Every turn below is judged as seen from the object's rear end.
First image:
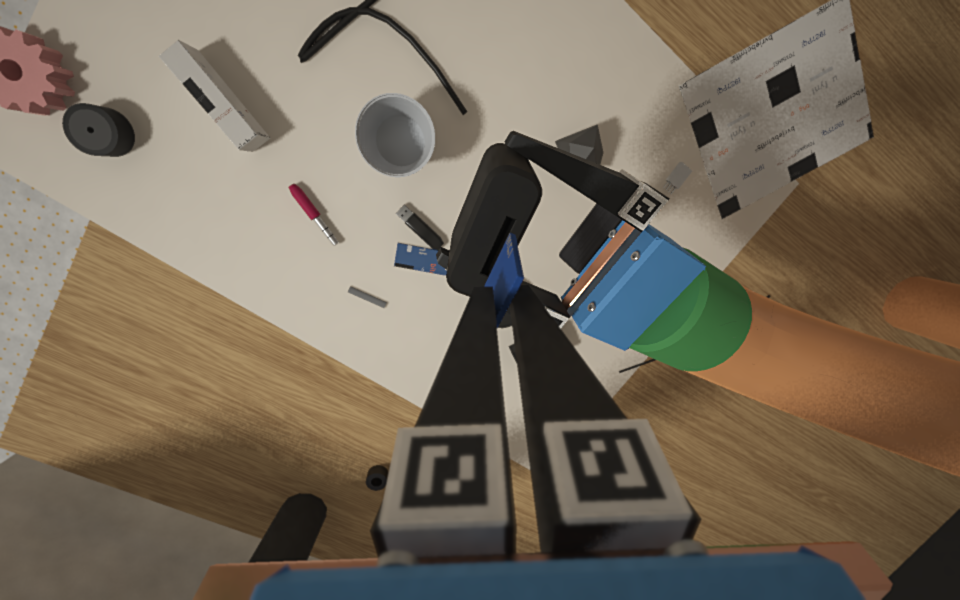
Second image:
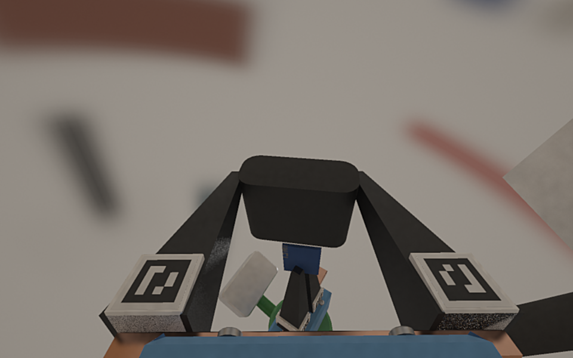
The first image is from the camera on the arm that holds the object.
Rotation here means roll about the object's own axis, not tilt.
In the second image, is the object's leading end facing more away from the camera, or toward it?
Toward
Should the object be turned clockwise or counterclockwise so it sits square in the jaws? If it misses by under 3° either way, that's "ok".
Counterclockwise
